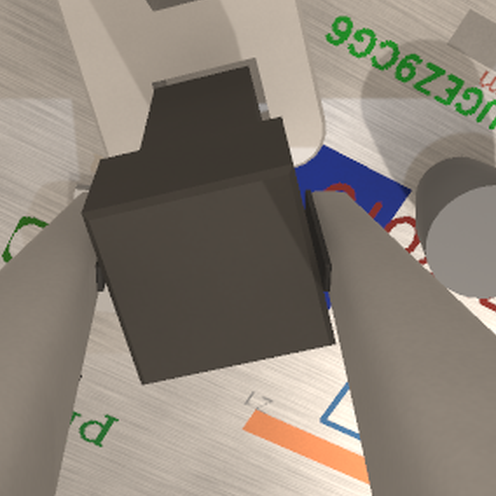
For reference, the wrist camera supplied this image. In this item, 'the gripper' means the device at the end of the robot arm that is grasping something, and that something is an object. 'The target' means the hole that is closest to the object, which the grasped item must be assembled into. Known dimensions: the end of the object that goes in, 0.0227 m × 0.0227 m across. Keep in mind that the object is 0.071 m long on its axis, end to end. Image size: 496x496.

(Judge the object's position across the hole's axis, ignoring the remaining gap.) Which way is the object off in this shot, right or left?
It's off to the left.
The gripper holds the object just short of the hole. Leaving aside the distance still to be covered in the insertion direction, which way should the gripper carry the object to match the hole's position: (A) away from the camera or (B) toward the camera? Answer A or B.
A
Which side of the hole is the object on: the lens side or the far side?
the lens side
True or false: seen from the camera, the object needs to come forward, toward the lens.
False
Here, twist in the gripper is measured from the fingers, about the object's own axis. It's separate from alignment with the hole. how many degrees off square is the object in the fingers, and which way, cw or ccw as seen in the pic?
14° ccw
